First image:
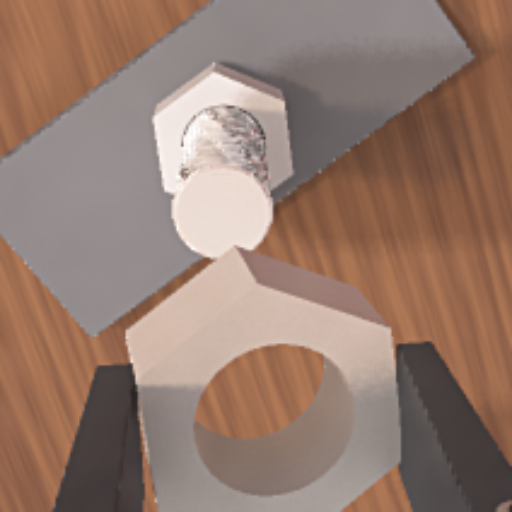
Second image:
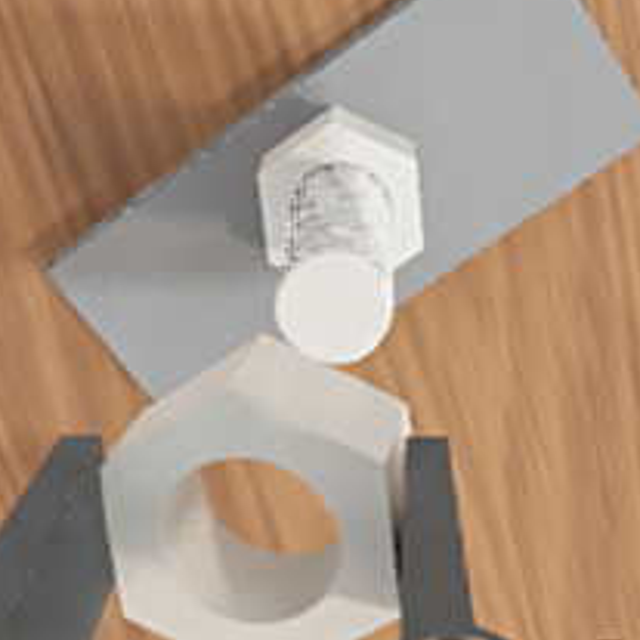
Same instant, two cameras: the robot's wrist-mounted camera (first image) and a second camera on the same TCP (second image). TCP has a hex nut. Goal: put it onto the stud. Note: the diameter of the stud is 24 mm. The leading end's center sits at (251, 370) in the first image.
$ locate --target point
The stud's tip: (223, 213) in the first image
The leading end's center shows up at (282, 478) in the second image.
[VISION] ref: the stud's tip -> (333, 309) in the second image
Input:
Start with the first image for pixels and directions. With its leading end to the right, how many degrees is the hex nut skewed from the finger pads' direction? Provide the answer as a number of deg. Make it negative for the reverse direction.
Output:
-7.6
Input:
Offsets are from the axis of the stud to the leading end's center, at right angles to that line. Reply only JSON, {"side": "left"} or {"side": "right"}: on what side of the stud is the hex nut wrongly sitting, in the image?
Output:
{"side": "right"}
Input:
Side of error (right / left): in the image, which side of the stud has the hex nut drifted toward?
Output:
Right
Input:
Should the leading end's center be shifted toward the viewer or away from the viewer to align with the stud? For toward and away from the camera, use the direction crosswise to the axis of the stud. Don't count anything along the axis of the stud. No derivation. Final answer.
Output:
Toward
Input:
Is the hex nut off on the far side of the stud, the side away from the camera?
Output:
Yes
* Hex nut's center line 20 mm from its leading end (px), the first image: (275, 420)
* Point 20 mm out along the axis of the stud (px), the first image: (222, 237)
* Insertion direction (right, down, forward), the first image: [-0.12, -0.25, 0.96]
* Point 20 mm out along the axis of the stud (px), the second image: (330, 344)
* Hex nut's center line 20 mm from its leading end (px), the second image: (249, 541)
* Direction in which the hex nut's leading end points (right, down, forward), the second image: [0.16, -0.41, 0.90]
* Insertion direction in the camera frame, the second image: [0.00, -0.42, 0.91]
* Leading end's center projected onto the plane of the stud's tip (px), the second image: (307, 293)
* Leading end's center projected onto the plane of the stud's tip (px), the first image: (244, 226)
